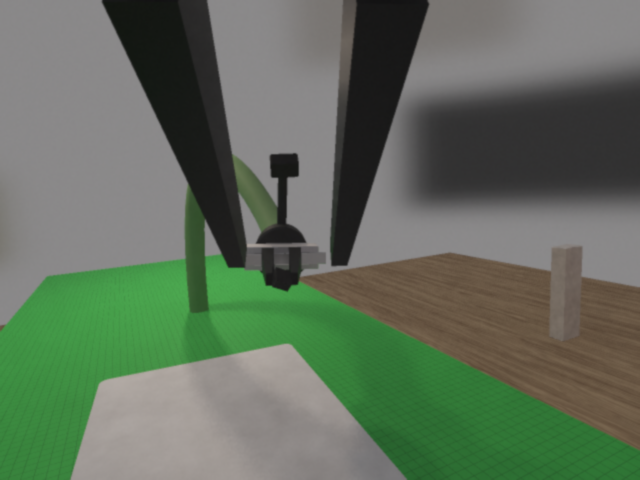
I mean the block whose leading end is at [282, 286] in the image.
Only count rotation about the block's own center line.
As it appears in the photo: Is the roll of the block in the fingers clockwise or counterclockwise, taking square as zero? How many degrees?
Clockwise, 25 degrees
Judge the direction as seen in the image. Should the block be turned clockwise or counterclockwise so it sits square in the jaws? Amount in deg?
Counterclockwise, 25 degrees
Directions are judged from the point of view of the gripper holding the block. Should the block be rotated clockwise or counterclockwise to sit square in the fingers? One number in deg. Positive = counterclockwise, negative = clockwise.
-25
